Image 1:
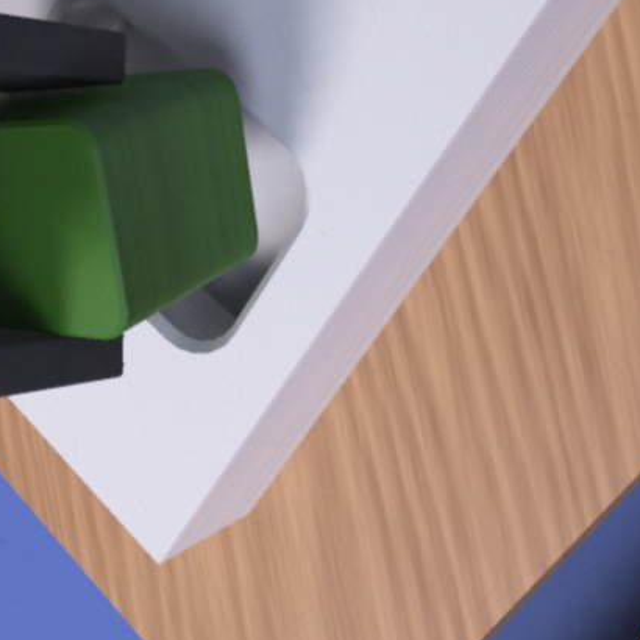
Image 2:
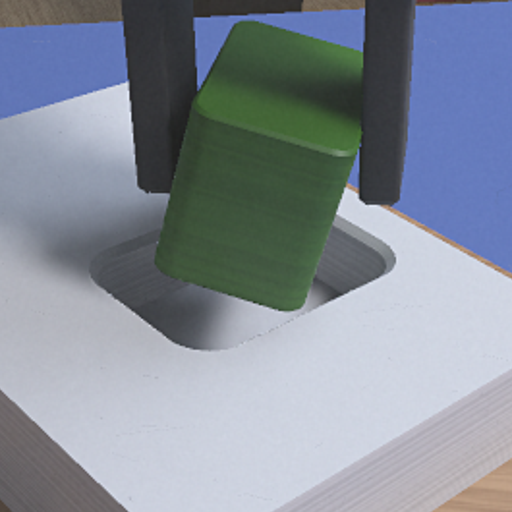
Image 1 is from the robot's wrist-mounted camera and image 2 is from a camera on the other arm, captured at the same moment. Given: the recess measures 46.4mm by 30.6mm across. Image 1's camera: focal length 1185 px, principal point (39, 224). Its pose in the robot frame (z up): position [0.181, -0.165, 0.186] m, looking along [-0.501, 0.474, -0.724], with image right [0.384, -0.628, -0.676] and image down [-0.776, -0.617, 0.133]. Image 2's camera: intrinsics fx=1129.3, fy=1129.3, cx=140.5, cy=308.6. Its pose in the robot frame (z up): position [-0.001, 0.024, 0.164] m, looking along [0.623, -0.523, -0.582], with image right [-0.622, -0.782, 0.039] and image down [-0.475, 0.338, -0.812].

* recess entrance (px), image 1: (136, 168)
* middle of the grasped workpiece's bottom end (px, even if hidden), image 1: (118, 167)
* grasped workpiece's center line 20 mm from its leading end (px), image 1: (19, 209)
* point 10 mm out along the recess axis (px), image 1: (88, 175)
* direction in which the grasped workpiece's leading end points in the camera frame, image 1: [0.64, -0.29, 0.71]
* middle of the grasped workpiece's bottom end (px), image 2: (245, 232)
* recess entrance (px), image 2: (244, 261)
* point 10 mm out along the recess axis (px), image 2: (250, 210)
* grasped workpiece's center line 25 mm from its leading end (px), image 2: (285, 99)
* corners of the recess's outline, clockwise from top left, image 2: (81, 264), (280, 186), (404, 259), (200, 356)
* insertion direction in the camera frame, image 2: [-0.04, 0.81, 0.58]
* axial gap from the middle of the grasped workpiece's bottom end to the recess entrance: 0.0051 m
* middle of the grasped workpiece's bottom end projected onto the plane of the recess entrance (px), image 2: (242, 258)
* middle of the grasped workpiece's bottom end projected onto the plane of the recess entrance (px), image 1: (142, 163)
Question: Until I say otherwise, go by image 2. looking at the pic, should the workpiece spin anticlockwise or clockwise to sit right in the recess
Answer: clockwise
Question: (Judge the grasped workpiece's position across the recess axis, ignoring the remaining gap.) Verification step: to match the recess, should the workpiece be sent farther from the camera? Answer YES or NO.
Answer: NO
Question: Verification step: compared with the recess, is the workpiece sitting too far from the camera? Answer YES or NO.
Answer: YES
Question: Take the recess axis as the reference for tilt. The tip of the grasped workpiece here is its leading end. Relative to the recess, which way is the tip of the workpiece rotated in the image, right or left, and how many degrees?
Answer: Left, 9 degrees
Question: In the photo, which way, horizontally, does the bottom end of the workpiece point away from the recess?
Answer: Left
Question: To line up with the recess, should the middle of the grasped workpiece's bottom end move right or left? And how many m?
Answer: right, 0.0004 m
